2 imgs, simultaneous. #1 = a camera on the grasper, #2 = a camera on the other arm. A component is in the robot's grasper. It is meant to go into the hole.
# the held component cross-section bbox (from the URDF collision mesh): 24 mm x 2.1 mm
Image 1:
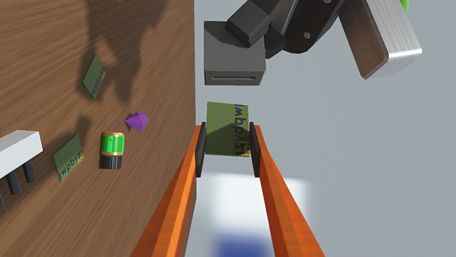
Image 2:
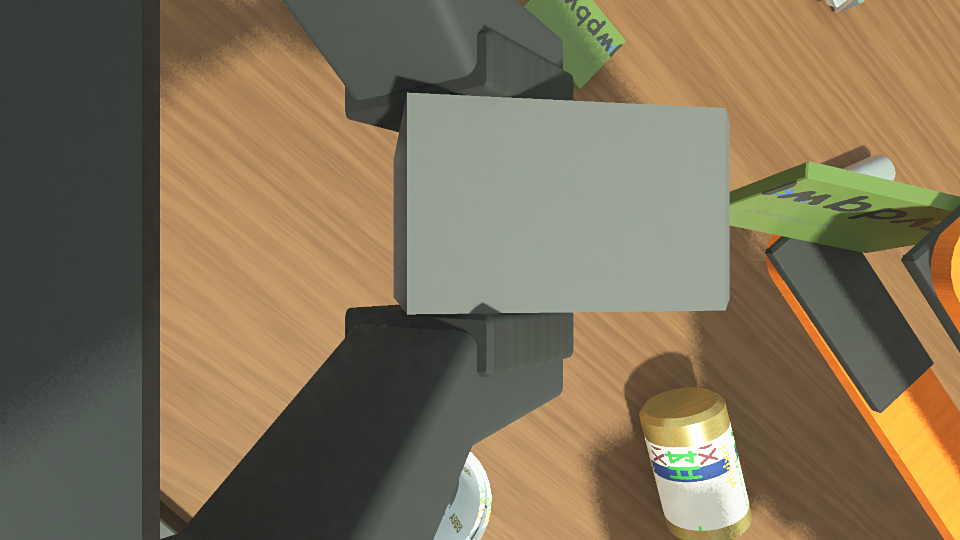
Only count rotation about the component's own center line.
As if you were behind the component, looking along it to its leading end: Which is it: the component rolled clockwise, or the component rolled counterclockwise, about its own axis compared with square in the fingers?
Clockwise
